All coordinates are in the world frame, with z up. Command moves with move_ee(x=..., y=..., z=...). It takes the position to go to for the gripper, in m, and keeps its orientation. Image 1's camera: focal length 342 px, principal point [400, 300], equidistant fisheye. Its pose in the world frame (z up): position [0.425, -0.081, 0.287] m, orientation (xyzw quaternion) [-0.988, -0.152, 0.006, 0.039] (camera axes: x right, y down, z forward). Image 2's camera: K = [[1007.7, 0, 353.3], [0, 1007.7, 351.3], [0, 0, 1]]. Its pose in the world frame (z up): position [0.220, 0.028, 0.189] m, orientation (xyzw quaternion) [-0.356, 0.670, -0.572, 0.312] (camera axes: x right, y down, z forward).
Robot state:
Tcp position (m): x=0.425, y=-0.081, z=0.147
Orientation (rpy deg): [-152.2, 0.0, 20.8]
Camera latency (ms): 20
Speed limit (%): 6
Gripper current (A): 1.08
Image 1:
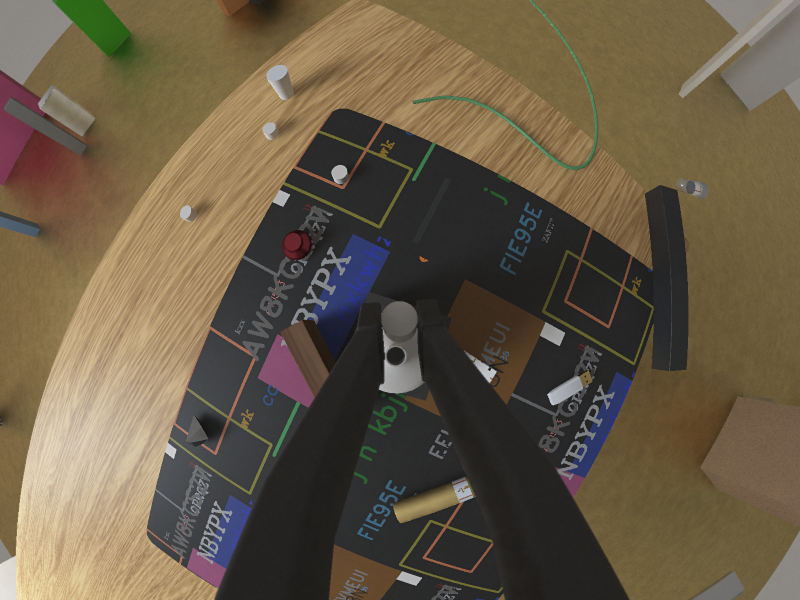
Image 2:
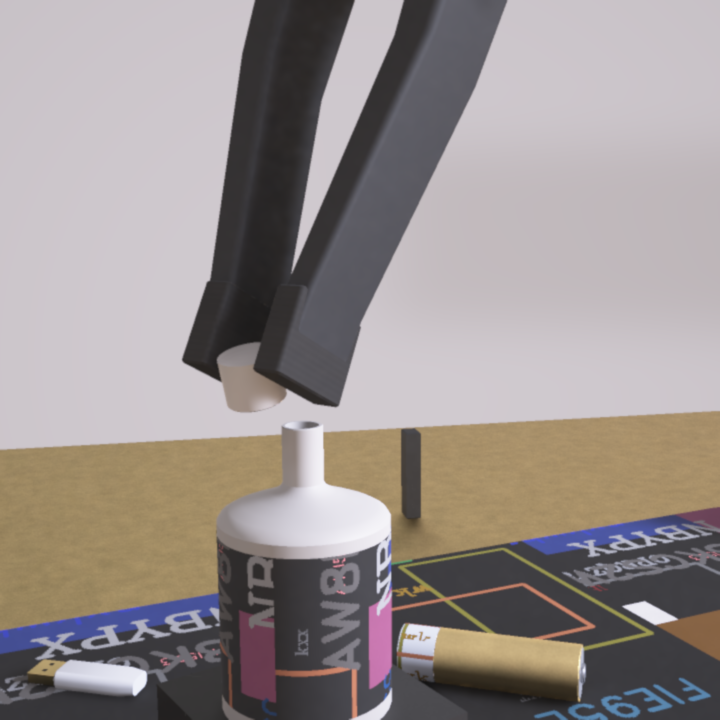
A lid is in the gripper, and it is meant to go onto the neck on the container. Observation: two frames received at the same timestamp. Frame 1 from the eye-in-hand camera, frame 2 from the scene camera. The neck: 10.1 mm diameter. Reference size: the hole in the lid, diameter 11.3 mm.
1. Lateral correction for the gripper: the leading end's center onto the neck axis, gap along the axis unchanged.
move_ee(x=0.427, y=-0.094, z=0.147)
